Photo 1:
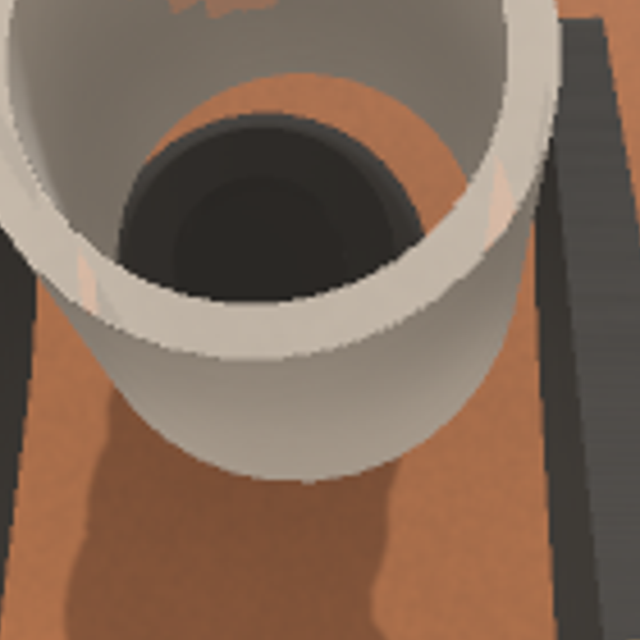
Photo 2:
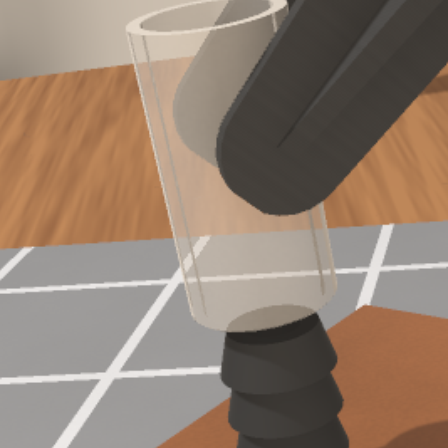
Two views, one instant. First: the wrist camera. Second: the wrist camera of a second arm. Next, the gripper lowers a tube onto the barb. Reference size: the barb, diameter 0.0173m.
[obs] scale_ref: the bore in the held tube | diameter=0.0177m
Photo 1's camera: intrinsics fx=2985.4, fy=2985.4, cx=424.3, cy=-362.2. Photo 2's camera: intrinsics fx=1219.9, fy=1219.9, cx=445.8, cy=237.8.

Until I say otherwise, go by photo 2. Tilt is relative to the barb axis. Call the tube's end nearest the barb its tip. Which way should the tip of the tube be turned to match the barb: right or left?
Left
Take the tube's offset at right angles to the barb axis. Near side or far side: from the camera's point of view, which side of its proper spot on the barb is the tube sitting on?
Far side
